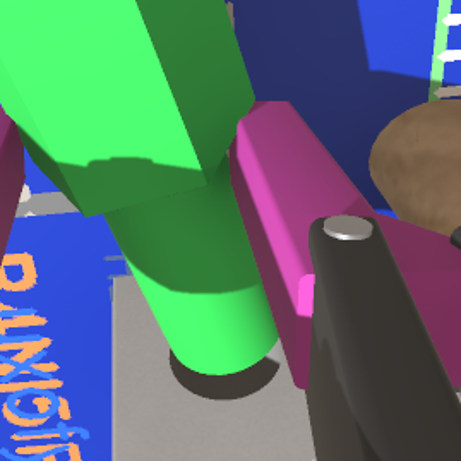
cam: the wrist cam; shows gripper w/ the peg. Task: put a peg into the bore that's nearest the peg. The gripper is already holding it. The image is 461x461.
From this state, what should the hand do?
Tilt the peg's back end 9.9° to the right and 3.0° away from the viewer, pivoting on its tip. Move the peg 1.2 mm to the left and 3.3 mm away from the viewer. Then push it straight in.
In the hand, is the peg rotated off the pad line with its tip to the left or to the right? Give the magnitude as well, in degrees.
right, 18.4°
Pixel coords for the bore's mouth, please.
(225, 352)
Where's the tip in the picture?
(227, 329)
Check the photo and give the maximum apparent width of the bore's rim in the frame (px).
113 px
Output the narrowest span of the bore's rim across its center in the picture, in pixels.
89 px
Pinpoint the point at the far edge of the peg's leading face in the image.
(222, 293)
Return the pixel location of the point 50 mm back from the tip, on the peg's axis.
(141, 131)
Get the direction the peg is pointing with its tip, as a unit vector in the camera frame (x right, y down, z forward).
[0.32, 0.73, 0.60]
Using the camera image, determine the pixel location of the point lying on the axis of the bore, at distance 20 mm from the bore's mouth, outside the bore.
(214, 280)
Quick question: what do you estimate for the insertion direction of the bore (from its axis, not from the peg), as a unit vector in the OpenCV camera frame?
[0.16, 0.80, 0.58]
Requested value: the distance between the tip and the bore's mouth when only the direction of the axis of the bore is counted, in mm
10.2 mm
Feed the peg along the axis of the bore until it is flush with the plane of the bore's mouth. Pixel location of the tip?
(233, 365)
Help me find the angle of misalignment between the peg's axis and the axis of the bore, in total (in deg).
10.3°
